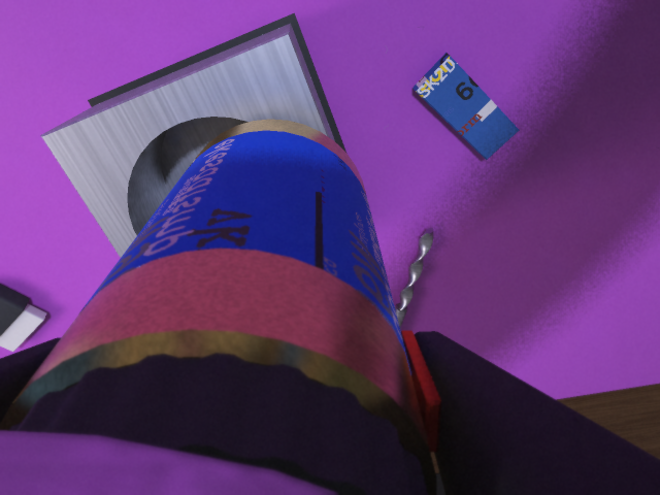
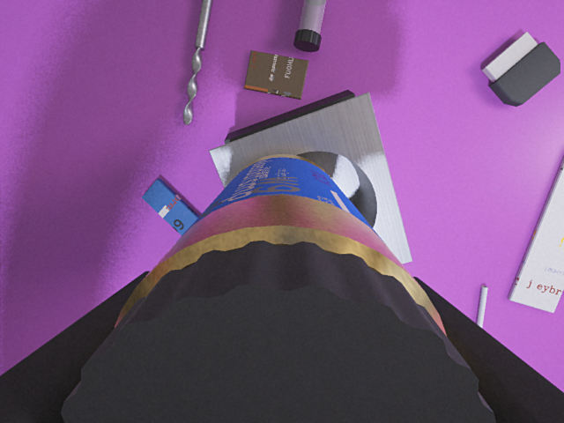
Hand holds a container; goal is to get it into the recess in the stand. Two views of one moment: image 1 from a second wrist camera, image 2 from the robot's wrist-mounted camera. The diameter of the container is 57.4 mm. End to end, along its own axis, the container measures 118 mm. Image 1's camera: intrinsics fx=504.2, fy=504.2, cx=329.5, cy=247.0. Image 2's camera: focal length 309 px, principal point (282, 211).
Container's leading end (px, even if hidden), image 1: (276, 209)
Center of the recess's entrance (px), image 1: (223, 210)
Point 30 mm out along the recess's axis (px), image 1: (209, 253)
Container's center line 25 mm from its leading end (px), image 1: (269, 243)
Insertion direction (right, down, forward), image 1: [-0.06, -0.45, 0.89]
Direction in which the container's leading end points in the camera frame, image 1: [-0.02, -0.45, 0.89]
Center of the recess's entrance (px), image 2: (316, 211)
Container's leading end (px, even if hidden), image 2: (282, 212)
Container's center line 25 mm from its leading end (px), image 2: (282, 229)
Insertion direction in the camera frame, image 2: [0.05, -0.28, 0.96]
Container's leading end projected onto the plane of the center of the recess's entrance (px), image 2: (282, 211)
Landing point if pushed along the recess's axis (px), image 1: (276, 207)

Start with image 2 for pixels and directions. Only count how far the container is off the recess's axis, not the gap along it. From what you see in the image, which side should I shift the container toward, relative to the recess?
The right

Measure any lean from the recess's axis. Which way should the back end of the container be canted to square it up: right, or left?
It should be canted left.

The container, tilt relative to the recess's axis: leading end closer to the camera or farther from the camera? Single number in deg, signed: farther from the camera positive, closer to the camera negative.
0
